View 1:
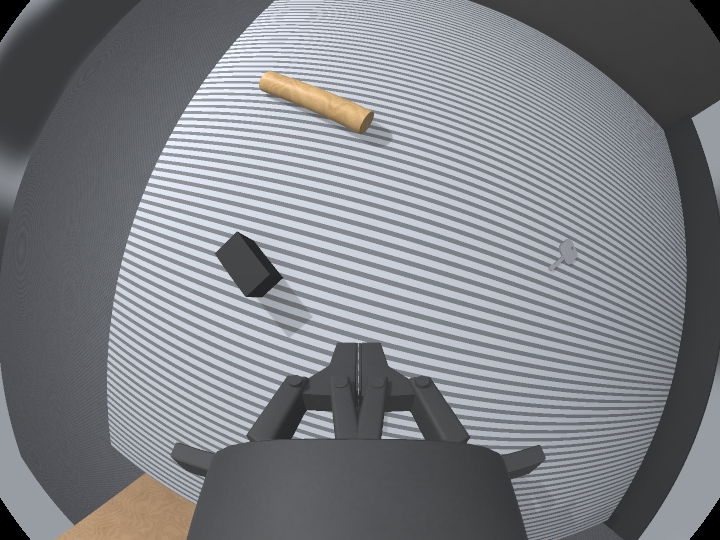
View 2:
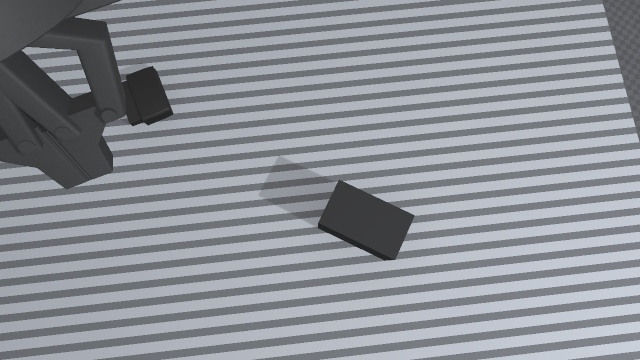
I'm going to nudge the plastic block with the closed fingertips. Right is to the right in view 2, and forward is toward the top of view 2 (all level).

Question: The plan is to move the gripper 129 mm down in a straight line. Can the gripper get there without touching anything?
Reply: Yes
